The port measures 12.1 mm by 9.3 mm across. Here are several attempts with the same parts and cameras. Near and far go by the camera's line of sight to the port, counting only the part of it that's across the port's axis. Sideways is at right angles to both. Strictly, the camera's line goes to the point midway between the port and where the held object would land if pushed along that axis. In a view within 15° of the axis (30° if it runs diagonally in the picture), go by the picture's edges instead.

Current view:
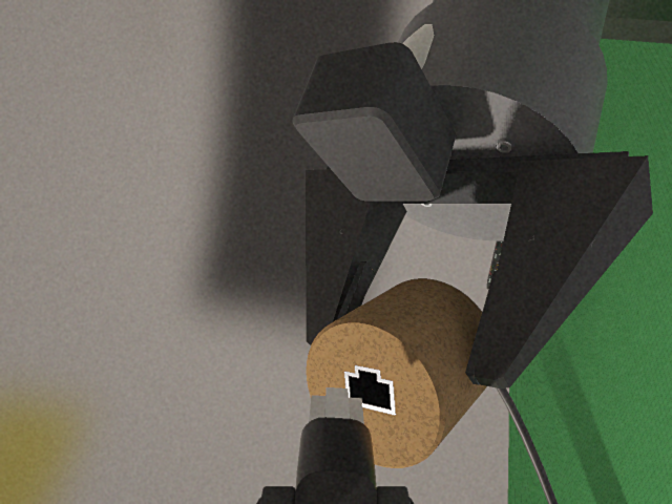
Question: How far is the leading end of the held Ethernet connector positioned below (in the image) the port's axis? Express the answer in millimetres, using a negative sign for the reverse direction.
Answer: -2
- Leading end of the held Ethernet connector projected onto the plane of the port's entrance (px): (364, 385)
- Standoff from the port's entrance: 13 mm

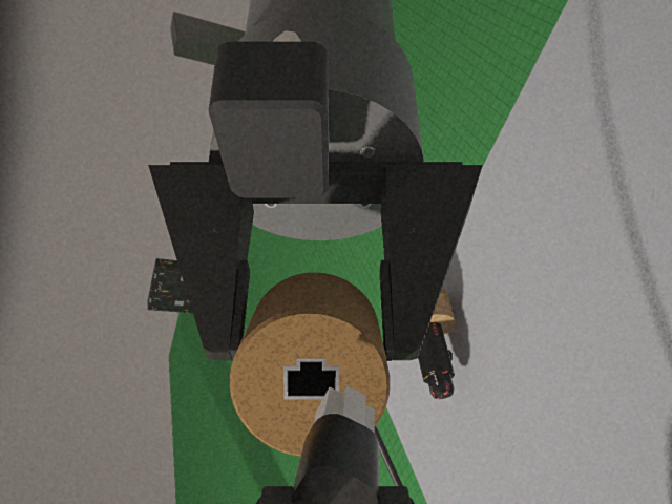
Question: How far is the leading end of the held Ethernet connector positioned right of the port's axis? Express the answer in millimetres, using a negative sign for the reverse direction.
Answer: 8
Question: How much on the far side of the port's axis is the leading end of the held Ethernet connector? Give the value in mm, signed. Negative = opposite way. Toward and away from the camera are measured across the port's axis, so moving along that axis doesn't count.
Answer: 1
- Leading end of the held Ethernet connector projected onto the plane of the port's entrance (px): (344, 387)
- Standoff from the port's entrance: 11 mm

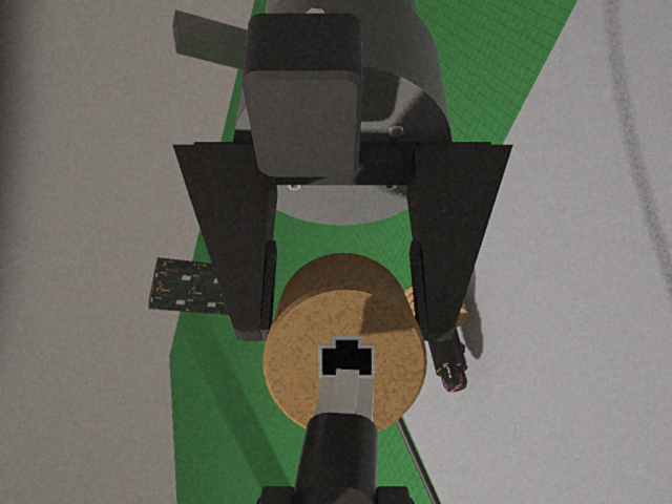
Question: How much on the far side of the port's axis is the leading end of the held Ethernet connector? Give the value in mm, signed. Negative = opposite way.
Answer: 2
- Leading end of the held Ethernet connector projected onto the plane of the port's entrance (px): (347, 368)
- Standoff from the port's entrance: 11 mm

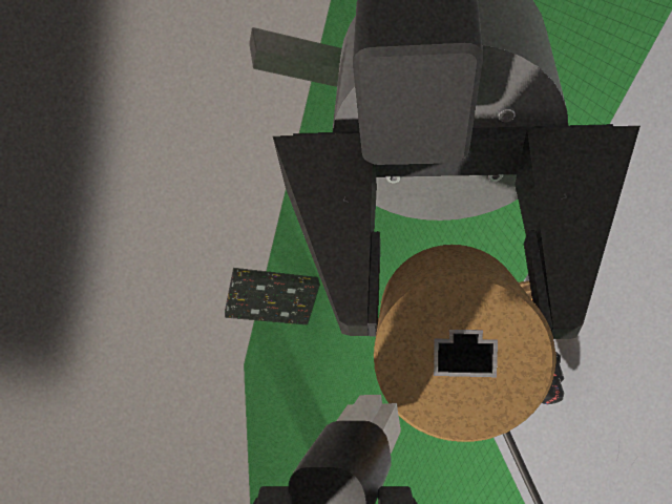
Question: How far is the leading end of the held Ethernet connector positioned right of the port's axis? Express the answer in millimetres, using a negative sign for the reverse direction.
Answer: -21
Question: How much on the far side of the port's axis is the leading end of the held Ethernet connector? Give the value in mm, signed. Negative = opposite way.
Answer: 13
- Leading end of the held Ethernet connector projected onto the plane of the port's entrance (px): (374, 411)
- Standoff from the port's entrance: 3 mm

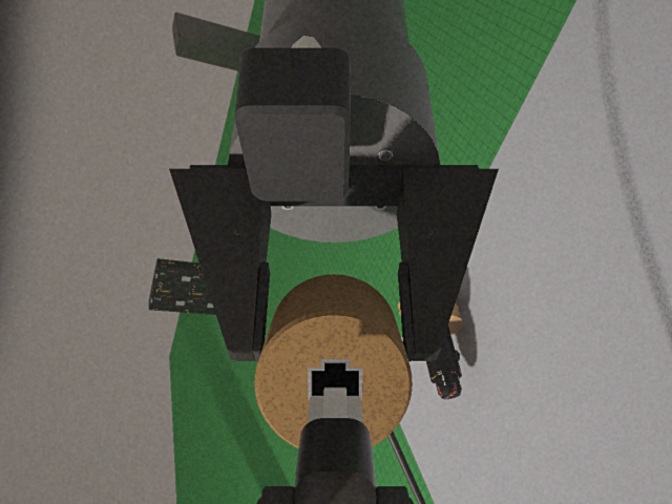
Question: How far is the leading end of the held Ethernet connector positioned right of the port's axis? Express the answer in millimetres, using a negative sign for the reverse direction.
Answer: 0
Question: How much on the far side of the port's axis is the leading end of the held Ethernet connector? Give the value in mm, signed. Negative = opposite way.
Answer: 0
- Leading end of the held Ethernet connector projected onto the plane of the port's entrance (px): (335, 383)
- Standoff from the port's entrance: 13 mm

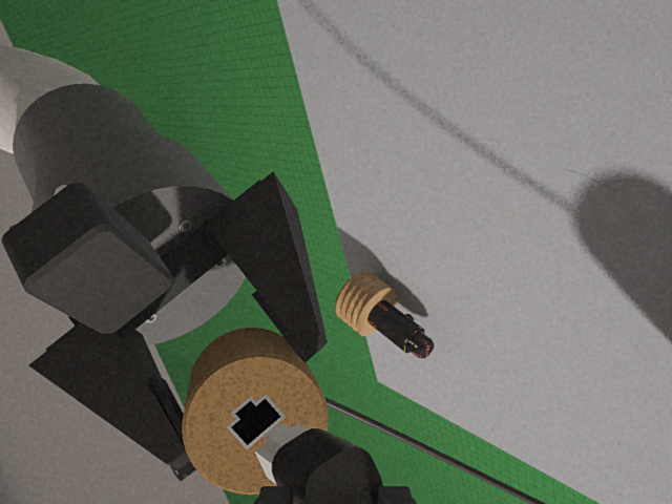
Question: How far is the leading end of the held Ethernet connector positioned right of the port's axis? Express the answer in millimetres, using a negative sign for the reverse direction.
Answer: 5
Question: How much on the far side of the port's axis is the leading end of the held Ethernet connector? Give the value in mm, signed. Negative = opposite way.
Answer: -2
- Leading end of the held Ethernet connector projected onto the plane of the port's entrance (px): (271, 409)
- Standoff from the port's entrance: 27 mm
